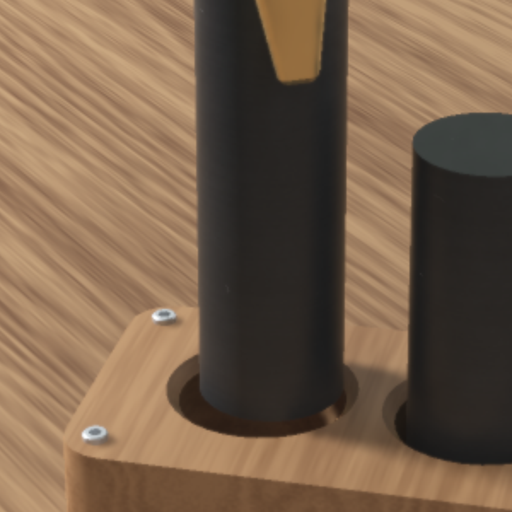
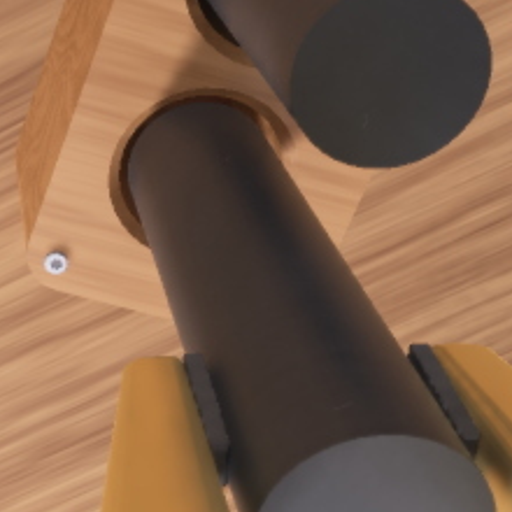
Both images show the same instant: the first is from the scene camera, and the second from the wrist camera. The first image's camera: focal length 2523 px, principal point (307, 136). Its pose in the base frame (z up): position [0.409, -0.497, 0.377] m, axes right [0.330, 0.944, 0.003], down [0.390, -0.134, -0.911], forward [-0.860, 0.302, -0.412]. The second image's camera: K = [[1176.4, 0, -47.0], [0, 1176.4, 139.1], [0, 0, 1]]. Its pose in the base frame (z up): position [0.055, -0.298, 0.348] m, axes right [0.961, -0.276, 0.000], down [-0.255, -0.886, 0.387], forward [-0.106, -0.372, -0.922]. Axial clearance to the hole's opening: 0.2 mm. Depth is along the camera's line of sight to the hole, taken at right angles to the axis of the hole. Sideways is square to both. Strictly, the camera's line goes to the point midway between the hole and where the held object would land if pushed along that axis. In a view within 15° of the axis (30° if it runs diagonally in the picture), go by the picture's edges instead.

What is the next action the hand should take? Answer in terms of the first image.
Move the held part 1.5 mm left. Then guide it straight in.
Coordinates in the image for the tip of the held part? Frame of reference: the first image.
(271, 384)
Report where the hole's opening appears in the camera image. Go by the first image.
(262, 387)
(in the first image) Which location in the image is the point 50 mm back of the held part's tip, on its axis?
(271, 101)
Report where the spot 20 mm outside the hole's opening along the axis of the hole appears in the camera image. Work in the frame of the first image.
(262, 277)
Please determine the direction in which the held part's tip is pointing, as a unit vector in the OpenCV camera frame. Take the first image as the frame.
[0.00, 0.91, 0.41]
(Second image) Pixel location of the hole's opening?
(202, 176)
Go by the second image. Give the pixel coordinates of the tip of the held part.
(199, 168)
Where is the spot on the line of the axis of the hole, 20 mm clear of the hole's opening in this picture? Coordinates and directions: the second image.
(229, 232)
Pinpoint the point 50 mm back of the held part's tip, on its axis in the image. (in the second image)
(277, 332)
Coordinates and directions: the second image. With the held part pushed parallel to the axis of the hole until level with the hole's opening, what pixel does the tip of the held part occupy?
(198, 168)
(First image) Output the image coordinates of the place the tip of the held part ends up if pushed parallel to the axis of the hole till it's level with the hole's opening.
(271, 385)
